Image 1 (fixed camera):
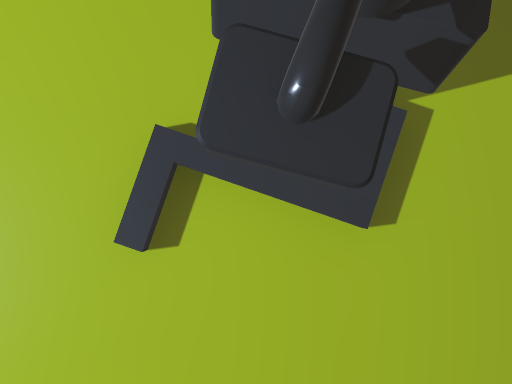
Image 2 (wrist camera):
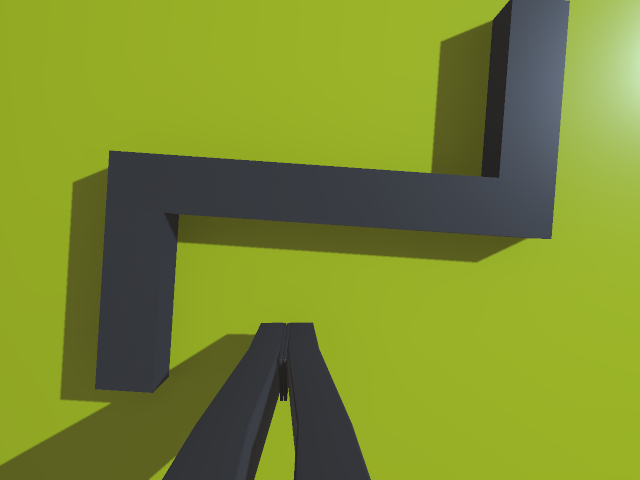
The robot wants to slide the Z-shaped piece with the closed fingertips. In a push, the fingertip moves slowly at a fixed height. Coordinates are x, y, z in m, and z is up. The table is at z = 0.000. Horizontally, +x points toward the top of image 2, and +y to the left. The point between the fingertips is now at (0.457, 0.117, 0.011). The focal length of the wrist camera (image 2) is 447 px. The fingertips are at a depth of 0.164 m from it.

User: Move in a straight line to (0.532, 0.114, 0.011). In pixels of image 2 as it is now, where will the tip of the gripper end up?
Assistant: (295, 136)

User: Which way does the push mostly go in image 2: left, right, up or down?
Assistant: up

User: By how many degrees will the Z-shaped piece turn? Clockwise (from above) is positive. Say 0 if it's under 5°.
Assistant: 11

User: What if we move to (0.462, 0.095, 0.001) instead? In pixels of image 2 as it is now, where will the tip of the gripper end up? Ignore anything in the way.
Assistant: (343, 323)
